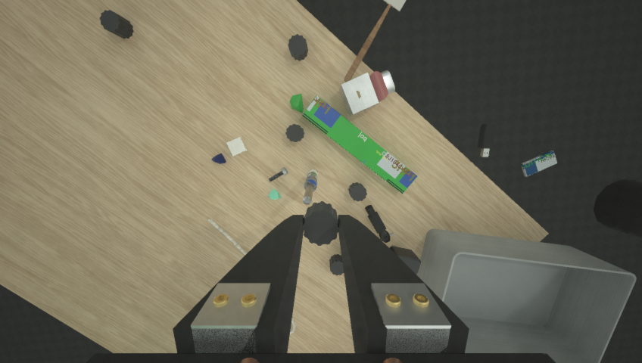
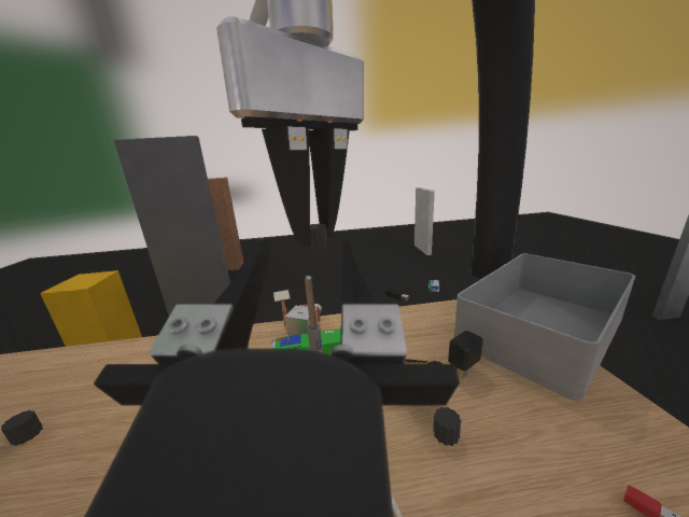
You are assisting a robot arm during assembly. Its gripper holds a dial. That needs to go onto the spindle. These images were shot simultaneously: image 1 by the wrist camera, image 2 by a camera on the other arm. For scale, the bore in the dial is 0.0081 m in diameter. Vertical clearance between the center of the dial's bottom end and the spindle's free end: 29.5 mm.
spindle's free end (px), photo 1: [307, 200]
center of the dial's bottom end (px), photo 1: [321, 217]
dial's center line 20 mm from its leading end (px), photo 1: [320, 227]
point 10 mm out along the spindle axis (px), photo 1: [306, 204]
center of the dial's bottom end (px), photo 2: [316, 247]
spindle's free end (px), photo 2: [307, 276]
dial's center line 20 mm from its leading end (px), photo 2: [314, 227]
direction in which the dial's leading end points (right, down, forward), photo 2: [0.07, 0.94, 0.34]
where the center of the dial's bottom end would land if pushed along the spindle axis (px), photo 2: [319, 273]
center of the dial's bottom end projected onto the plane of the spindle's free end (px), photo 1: [321, 205]
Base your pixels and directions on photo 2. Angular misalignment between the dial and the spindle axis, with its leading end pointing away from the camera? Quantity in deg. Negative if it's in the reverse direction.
0
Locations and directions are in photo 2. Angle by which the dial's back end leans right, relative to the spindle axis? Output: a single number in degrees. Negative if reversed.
-1
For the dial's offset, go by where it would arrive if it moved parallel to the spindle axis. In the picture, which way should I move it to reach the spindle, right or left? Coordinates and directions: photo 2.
left
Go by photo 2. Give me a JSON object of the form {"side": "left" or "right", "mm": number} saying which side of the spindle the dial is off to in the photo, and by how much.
{"side": "right", "mm": 11.8}
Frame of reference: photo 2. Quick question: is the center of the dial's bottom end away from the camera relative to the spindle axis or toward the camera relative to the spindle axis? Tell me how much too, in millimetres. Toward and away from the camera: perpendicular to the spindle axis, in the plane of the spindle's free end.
away, 4.5 mm
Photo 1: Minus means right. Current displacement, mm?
-12.4 mm
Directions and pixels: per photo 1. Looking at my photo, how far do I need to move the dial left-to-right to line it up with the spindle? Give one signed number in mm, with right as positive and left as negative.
-12.4 mm
